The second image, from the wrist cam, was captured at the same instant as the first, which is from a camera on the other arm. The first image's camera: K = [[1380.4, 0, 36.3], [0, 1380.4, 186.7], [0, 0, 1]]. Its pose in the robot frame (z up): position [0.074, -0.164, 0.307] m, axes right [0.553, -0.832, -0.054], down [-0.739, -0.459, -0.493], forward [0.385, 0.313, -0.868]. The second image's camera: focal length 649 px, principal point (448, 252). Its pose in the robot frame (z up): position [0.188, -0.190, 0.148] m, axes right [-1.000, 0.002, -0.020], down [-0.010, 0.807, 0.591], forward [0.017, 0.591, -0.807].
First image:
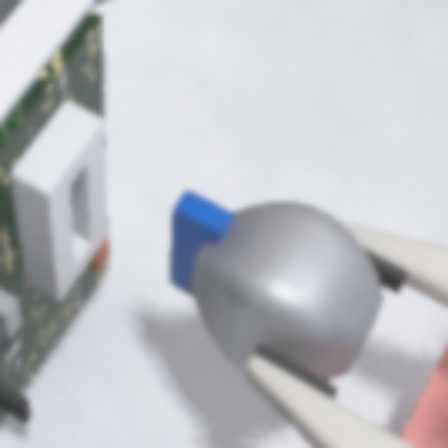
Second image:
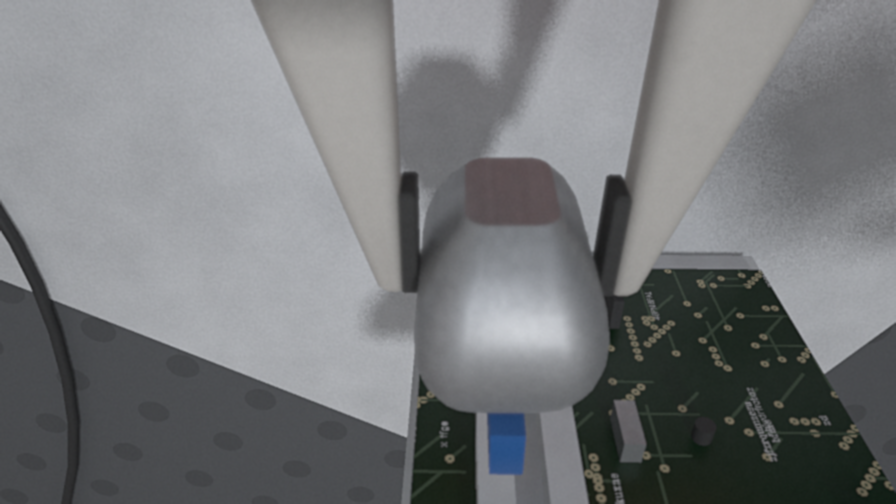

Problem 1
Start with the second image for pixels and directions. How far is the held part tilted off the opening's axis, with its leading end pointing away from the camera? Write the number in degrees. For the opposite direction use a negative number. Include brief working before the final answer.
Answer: If it were straight, the held part would be seen about 42° from end-on
It's seen about 41° from end-on
Its back end leans 42 - 41 = 1° toward the camera, so its leading end points away from the camera
Answer: 1
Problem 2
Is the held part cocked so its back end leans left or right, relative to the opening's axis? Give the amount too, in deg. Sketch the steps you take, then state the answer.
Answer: Leading end at (500, 394)
30 mm back along its center line: (507, 244)
If it were straight, that would be at (510, 243)
The difference has a component of 2.9 px left
At about 7.48 px/mm, that's 2.9 / 7.48 = 0.4 mm
Its back end leans asin(0.4 / 30) = 1° that way, so its leading end points right
Answer: Left, 1°
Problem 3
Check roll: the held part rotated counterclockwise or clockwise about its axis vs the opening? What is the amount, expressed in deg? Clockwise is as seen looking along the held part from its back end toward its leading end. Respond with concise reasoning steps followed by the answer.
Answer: Across its leading end, its midline runs from (486, 394) to (514, 395)
Matched to the opening, that would run from (486, 394) to (514, 395)
So it's rolled about 0°
Answer: 0°
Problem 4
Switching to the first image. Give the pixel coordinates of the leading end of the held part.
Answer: (175, 237)
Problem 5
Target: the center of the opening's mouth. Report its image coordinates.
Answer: (80, 216)
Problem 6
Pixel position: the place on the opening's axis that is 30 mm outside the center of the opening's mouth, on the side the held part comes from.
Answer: (219, 293)
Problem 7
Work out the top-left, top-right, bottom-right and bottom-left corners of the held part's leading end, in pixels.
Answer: (184, 189), (179, 264), (168, 281), (171, 208)
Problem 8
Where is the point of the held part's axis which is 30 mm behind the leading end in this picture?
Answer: (321, 314)
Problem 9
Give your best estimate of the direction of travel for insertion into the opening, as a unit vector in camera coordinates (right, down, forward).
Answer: [-0.83, -0.46, 0.31]
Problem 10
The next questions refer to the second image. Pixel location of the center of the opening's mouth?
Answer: (529, 465)
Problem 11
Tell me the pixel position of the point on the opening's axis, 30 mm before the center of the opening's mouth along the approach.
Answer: (544, 342)
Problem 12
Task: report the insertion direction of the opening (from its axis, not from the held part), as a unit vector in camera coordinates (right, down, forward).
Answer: [0.00, 0.81, 0.59]
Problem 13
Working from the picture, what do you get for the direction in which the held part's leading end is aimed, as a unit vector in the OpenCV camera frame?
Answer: [0.02, 0.80, 0.60]
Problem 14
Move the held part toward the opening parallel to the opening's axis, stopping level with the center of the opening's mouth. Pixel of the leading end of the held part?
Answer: (496, 460)
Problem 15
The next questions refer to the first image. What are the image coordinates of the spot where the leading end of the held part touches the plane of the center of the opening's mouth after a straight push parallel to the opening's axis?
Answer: (97, 195)
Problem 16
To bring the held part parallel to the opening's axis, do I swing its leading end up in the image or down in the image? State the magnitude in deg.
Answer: Up, 1°
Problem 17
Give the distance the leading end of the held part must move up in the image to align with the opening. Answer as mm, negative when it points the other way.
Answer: -5.0
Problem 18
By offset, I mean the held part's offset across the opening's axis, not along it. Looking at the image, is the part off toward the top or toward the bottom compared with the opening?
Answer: It's off toward the top of the image.
